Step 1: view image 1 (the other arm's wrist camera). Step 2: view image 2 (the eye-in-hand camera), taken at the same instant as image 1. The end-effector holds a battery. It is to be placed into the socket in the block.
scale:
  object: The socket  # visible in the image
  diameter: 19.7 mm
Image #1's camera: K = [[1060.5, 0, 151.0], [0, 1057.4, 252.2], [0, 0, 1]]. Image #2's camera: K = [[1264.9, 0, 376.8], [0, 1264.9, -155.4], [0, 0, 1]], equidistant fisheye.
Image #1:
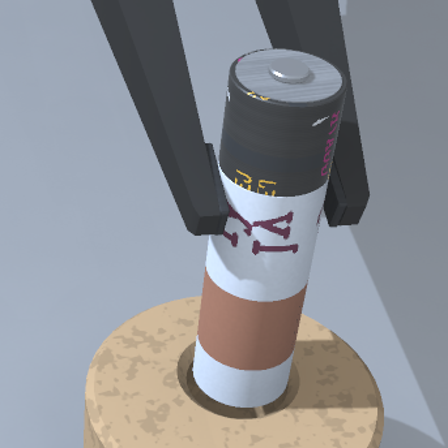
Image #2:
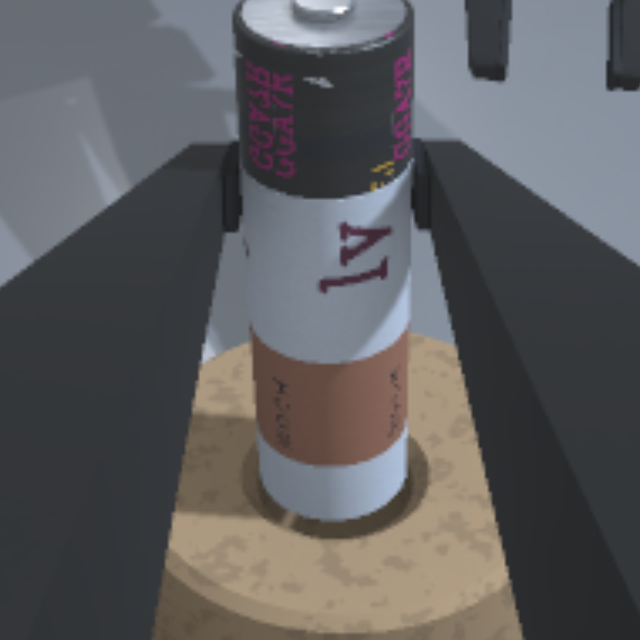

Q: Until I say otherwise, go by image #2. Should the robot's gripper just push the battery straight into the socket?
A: Yes. It's lined up and straight, so slide it straight in.
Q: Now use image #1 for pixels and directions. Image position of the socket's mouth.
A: (238, 373)
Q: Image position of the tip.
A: (240, 374)
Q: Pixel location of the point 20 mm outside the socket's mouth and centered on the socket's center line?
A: (250, 295)
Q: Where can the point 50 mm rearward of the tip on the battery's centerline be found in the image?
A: (275, 156)
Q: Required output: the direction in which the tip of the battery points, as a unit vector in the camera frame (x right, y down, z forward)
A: [-0.06, 0.78, 0.62]
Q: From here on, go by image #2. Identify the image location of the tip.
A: (333, 470)
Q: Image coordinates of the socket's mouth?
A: (335, 472)
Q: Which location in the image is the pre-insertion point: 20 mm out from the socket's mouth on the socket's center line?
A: (332, 356)
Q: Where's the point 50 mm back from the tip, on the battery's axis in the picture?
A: (325, 138)
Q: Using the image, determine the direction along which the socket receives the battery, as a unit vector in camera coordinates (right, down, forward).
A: [0.00, 0.95, 0.30]
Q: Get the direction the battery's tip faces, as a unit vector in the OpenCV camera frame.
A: [0.00, 0.95, 0.30]
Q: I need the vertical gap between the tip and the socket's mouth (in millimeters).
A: 0.2 mm
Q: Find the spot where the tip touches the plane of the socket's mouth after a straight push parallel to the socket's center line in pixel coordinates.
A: (333, 471)
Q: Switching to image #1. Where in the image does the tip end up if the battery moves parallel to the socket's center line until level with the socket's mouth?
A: (240, 374)
